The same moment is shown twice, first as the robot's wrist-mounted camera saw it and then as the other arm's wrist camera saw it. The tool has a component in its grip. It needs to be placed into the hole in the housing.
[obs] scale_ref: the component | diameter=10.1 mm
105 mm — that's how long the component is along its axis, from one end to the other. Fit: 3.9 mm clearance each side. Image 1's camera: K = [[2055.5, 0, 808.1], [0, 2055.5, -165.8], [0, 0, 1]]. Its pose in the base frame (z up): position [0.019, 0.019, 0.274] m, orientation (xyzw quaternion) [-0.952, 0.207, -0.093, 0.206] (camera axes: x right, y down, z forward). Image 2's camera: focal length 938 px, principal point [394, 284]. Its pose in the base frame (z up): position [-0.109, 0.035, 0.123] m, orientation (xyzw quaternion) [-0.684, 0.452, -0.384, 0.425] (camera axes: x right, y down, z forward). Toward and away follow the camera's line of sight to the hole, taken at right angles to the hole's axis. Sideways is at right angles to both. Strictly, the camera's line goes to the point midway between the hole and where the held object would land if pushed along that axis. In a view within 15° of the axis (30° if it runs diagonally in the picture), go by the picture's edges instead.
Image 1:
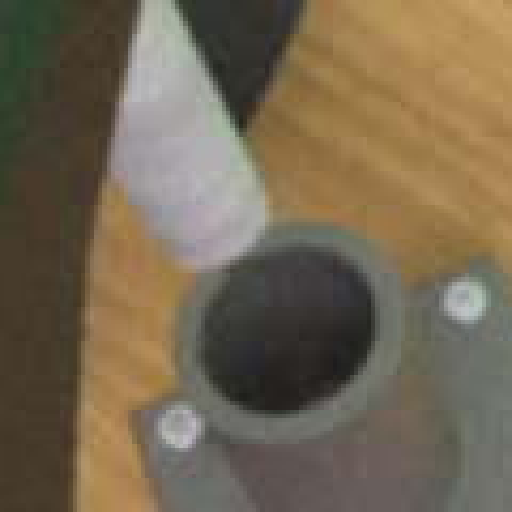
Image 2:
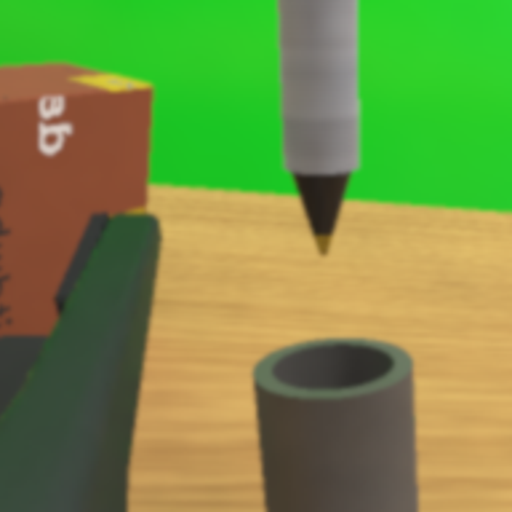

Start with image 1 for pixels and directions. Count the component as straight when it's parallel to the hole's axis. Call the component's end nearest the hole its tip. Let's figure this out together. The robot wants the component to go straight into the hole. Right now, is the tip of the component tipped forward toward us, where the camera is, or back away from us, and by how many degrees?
Back away from us, 2 degrees.

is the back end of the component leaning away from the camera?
no
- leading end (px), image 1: [238, 266]
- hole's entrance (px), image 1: [288, 328]
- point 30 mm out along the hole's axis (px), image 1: [221, 197]
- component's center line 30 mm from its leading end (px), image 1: [161, 128]
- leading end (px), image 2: [323, 255]
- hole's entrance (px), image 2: [333, 365]
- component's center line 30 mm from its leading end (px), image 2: [317, 30]
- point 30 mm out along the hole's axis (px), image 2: [319, 159]
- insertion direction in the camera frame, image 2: [0.04, 0.96, 0.29]
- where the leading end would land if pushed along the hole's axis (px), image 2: [331, 369]
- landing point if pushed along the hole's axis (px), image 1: [275, 336]

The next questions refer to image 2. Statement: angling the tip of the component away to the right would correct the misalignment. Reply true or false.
true

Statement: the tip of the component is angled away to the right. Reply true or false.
false
